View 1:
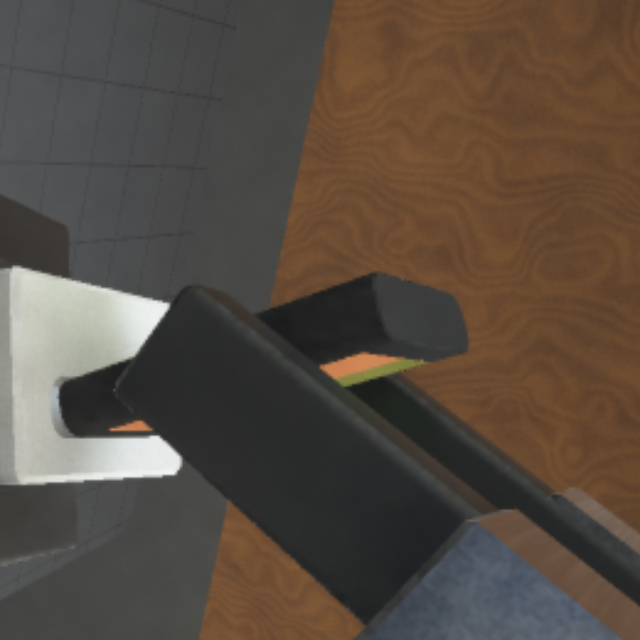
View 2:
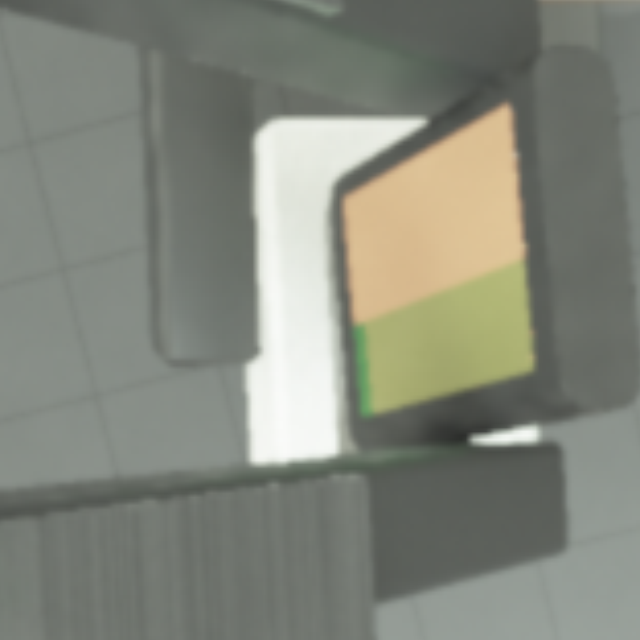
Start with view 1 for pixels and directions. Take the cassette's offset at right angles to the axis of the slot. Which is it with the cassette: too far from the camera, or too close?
Too close to the camera, 2.3 mm.
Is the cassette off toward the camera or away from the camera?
toward the camera
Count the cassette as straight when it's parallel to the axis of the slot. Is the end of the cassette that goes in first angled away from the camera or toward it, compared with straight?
away
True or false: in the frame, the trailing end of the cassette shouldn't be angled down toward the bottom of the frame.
False
